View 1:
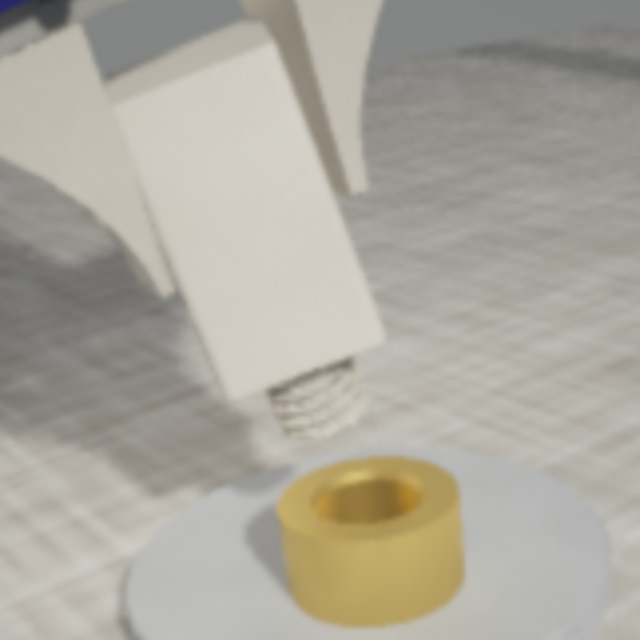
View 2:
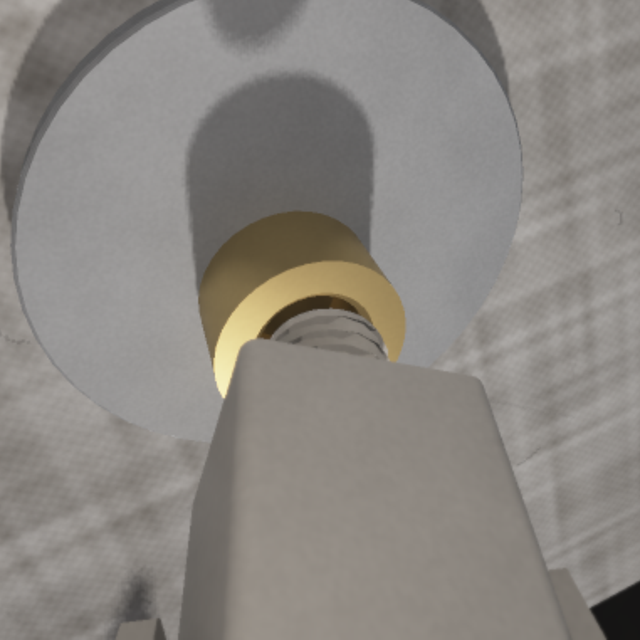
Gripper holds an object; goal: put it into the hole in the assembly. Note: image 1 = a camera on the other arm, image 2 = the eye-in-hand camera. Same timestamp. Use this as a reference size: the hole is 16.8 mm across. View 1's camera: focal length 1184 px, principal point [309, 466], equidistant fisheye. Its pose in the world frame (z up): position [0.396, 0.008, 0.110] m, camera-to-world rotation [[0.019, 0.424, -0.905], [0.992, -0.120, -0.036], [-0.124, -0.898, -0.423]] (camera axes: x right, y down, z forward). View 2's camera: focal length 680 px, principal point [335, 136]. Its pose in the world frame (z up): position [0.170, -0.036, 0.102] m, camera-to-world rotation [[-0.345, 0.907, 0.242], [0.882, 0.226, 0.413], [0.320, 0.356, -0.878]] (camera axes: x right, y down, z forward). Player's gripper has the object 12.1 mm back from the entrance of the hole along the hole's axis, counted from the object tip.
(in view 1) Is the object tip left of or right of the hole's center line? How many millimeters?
left, 5.2 mm
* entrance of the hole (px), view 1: [367, 496]
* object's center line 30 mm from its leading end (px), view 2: [347, 595]
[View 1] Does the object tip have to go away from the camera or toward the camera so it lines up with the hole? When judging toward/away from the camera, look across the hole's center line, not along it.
toward
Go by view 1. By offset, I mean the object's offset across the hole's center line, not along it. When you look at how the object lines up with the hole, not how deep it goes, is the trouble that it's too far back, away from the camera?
Yes
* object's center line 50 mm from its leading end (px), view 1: [214, 132]
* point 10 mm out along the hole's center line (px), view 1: [361, 439]
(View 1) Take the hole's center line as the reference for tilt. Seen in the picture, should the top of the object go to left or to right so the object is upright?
right
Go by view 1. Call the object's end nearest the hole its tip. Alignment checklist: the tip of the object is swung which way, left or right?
right
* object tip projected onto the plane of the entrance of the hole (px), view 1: [334, 479]
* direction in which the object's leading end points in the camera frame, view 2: [-0.08, -0.40, 0.91]
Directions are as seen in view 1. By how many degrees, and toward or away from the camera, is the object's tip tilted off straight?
7 degrees, away from the camera.
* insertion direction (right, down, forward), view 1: [0.12, 0.90, 0.42]
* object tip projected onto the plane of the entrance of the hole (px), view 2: [299, 301]
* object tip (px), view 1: [325, 413]
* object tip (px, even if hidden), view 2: [325, 355]
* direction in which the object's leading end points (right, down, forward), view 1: [0.33, 0.79, 0.51]
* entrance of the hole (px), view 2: [314, 348]
